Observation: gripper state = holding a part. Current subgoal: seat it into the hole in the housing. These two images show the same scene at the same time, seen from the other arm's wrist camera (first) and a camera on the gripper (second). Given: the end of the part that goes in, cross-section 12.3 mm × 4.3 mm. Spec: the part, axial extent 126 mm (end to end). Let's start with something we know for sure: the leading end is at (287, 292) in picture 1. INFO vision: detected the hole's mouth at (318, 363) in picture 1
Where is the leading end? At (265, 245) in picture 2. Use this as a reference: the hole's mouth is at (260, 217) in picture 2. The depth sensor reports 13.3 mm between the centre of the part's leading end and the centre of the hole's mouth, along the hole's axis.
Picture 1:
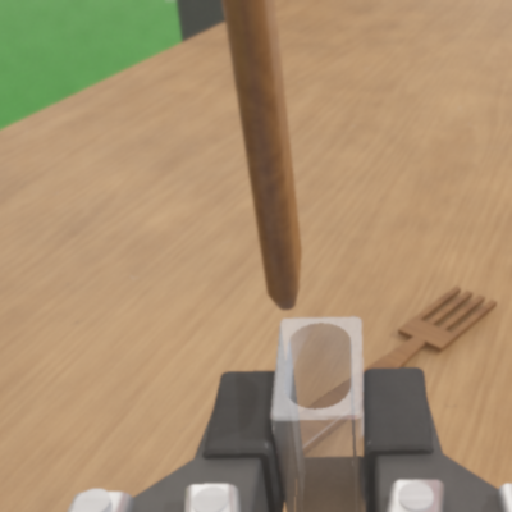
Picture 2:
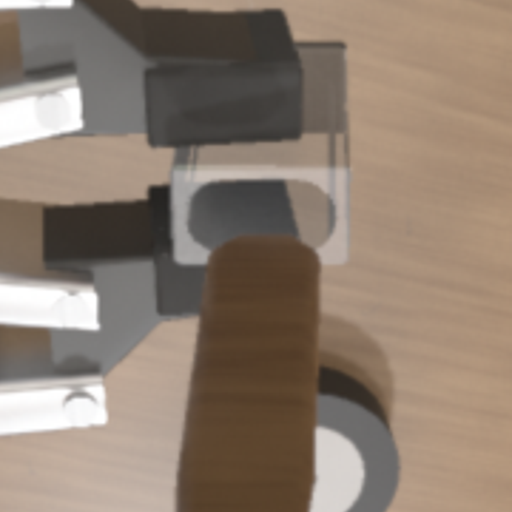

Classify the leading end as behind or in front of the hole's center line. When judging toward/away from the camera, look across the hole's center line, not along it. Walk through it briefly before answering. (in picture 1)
Picture 1: leading end at (287, 292), hole at (318, 363)
Picture 2: leading end at (265, 245), hole at (260, 217)
Let g be the gap along the axis, d the offset away from picture 1's camera, and s the offset to the right in picture 1
s ≈ -3.4 mm
In picture 1 it looks 10.2 mm out along the axis: 0.69 g + 0.72 d + 0.02 s = 10.2
In picture 2 it looks 0.7 mm across the axis (right is positive): 0.98 d + 0.19 s = 0.7
Solving: g = 13.4 mm, d = 1.4 mm
=> behind
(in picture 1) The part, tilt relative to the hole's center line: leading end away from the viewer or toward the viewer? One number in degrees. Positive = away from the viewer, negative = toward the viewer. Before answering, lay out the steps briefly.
If it were straight, the part would be seen about 50° from end-on
It's seen about 49° from end-on
Its back end leans 50 - 49 = 1° toward the viewer, so its leading end points away from the viewer
=> 1
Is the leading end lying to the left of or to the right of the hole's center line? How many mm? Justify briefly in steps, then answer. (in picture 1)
Leading end at (287, 292), hole at (318, 363)
Gap along the axis ≈ 13.3 mm
Pushed straight in, it lands at (295, 359)
Its miss has a component of 23.0 px to the left
Scale that way ≈ 6.67 px/mm
Offset = 23.0 / 6.67 = 3.4 mm
=> left, 3.4 mm
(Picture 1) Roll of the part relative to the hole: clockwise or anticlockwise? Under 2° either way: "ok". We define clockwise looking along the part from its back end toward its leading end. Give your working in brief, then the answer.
Across its leading end, its midline runs from (278, 292) to (296, 292)
Matched to the hole, that would run from (278, 292) to (296, 292)
So it's rolled about 0°
=> ok
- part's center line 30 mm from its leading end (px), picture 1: (261, 90)
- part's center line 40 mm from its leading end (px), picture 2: (247, 455)
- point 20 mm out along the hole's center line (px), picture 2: (254, 304)
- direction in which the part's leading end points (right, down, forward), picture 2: [0.04, -0.58, 0.81]
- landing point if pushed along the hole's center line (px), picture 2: (268, 190)
